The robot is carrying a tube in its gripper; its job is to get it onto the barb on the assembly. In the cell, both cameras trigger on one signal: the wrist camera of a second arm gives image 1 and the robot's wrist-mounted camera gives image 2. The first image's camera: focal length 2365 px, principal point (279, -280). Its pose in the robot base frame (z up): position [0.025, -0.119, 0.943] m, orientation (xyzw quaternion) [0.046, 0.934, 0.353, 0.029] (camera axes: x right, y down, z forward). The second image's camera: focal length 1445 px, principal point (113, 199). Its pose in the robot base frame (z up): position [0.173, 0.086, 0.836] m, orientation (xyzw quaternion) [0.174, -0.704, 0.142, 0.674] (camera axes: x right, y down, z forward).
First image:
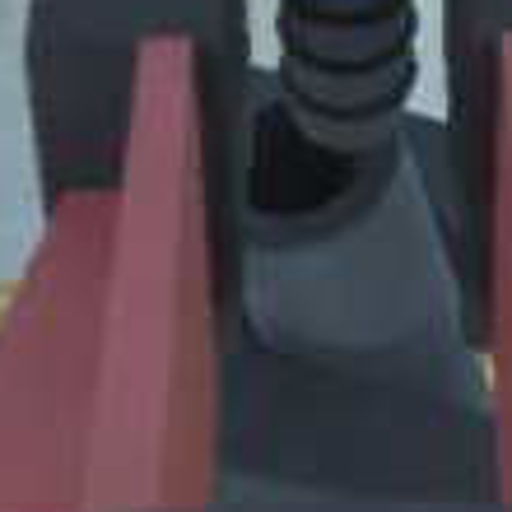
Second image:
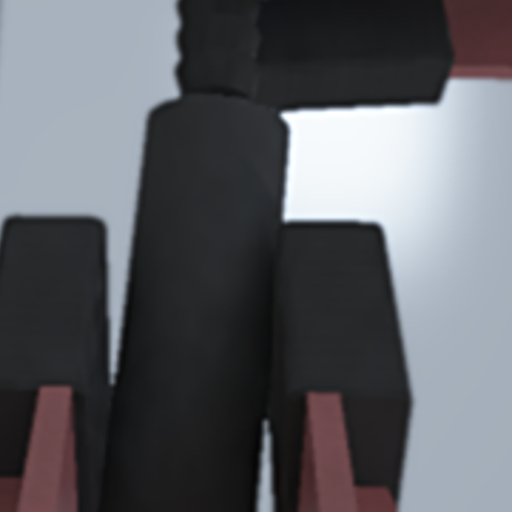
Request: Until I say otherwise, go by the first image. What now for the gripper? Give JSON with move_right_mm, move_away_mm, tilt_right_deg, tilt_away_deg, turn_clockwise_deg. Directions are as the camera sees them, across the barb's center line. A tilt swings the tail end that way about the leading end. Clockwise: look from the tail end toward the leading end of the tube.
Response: {"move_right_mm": 3.9, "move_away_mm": 0.0, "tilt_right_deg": -12, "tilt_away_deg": -5, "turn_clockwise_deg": 0}
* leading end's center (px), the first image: (294, 154)
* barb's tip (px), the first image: (348, 107)
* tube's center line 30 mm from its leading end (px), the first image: (382, 365)
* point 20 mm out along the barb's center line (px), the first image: (353, 283)
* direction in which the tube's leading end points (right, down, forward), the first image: [-0.23, -0.68, -0.69]
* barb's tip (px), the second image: (216, 105)
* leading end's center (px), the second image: (219, 122)
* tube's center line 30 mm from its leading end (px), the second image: (188, 407)
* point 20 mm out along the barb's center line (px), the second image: (215, 269)
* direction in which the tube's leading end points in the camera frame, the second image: [0.12, -0.94, 0.31]
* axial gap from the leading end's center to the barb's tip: 4.8 mm
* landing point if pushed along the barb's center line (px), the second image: (219, 84)
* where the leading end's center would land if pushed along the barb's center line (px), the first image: (292, 110)
